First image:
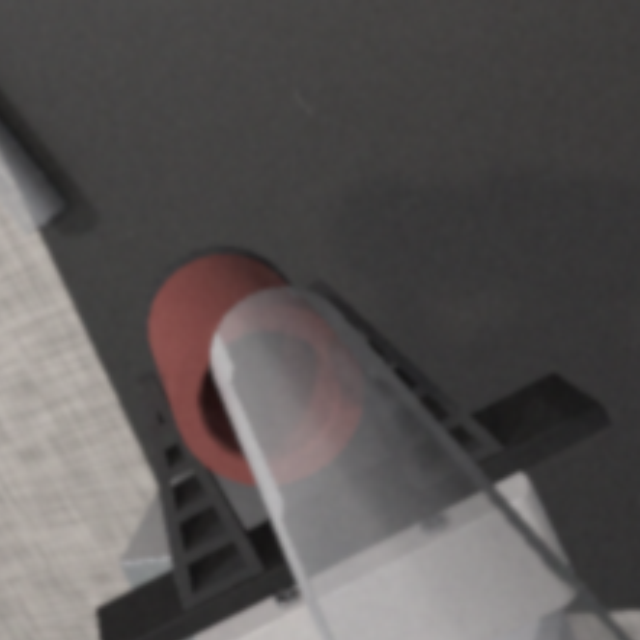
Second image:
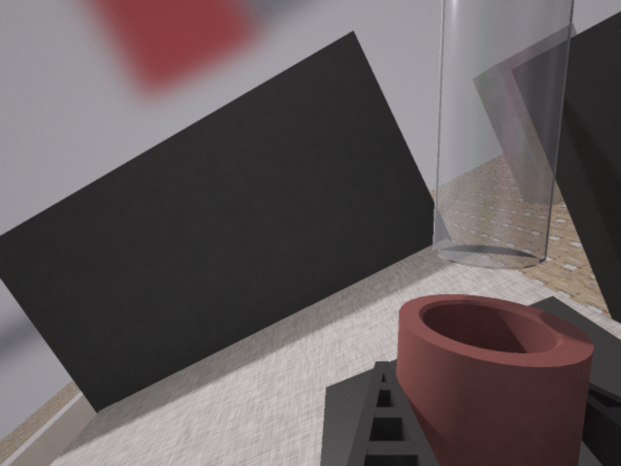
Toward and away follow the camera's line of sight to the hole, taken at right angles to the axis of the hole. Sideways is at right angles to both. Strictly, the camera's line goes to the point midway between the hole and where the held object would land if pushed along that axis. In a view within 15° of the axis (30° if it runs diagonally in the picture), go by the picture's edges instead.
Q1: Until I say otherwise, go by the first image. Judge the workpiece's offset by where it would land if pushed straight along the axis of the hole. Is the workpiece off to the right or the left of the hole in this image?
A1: The left
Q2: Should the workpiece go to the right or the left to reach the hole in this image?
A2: The right
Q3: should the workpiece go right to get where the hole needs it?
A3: yes
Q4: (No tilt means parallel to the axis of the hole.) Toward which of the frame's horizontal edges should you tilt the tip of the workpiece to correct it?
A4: Toward the bottom edge
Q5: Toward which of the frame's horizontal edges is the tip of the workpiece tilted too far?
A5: Toward the top edge
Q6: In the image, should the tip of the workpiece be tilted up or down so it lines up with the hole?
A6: down
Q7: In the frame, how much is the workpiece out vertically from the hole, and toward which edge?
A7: 12.4 mm, toward the top edge
